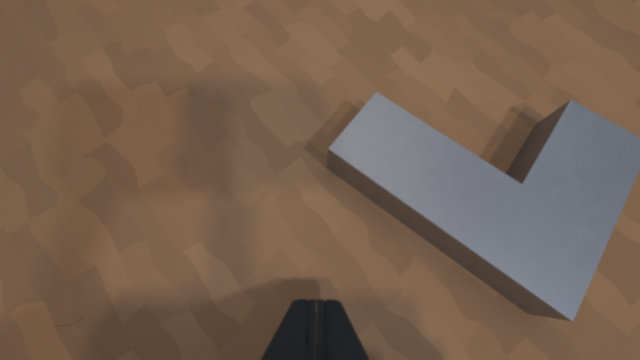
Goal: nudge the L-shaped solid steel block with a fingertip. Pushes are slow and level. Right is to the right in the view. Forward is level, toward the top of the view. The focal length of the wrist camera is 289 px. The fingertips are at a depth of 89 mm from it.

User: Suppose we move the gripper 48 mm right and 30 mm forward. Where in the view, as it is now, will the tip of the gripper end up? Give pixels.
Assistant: (456, 209)

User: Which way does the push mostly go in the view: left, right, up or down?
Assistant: right

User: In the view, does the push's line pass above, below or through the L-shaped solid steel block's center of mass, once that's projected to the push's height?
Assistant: Through it

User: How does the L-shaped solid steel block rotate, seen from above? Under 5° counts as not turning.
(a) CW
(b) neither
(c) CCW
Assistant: b

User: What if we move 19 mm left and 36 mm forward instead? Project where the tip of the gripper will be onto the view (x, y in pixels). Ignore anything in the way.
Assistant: (261, 192)

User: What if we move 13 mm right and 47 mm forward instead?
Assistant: (352, 162)

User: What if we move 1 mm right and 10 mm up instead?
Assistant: (321, 306)

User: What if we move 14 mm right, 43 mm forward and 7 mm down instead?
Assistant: (354, 180)

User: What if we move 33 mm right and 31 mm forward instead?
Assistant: (411, 205)

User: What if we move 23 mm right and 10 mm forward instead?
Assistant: (390, 268)
